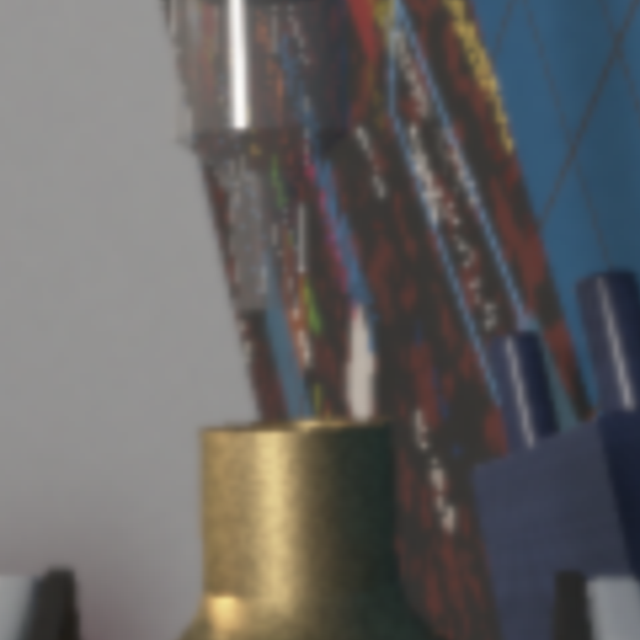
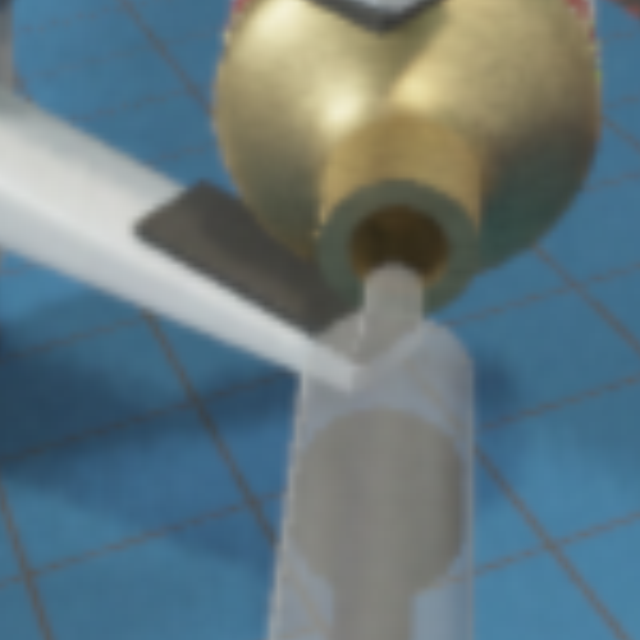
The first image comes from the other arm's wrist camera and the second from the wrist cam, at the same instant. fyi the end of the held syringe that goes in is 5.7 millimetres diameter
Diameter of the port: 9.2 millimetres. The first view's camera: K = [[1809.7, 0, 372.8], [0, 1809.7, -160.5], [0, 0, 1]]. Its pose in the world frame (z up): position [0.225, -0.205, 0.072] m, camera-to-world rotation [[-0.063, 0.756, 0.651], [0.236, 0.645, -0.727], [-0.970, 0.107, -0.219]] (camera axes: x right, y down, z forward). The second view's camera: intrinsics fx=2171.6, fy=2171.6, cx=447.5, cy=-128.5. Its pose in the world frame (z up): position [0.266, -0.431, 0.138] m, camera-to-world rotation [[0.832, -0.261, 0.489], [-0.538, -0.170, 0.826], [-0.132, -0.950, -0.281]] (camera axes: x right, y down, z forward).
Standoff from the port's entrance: 8.5 mm
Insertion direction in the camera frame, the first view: [0.05, 0.97, -0.25]
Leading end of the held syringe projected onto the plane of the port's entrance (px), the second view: (397, 233)
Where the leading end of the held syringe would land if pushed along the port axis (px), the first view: (272, 426)
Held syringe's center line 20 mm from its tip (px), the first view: (259, 47)
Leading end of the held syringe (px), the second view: (394, 288)
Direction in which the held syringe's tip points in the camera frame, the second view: [0.02, -0.39, 0.92]
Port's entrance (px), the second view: (399, 250)
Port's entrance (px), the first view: (295, 424)
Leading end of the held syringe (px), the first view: (268, 309)
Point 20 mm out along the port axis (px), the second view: (389, 388)
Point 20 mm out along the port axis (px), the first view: (285, 155)
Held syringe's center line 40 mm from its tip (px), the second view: (371, 625)

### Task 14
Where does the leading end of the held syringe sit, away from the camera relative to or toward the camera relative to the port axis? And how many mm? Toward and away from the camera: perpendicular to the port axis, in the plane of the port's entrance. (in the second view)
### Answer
Toward, 1.7 mm

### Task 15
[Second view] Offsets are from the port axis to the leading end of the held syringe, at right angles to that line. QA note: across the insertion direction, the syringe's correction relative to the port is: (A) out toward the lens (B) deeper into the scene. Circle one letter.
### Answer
B
